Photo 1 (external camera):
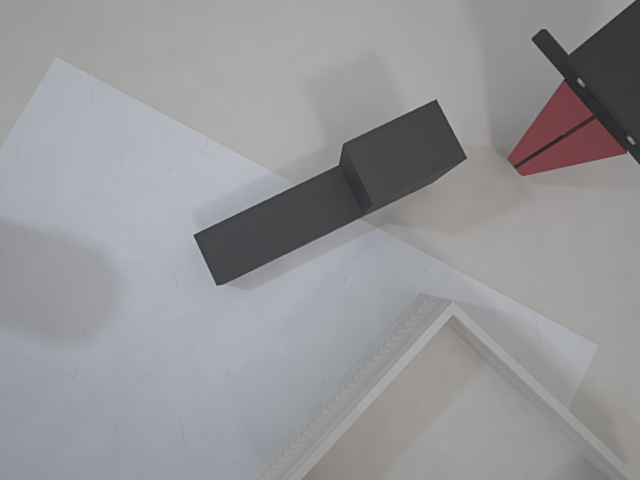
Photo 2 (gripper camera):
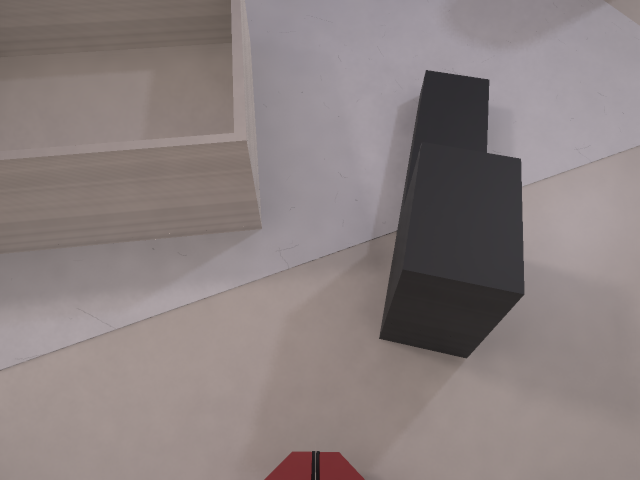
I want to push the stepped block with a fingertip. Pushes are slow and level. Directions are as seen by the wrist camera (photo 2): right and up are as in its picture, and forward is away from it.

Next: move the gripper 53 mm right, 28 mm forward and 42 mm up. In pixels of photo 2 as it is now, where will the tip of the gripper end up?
[463, 306]

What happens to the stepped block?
It slides, and turns counterclockwise by about 10° (seen from above).

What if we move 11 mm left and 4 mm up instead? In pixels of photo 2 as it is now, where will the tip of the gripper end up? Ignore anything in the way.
[277, 446]

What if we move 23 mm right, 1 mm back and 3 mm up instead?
[392, 452]

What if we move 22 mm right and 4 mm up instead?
[388, 448]
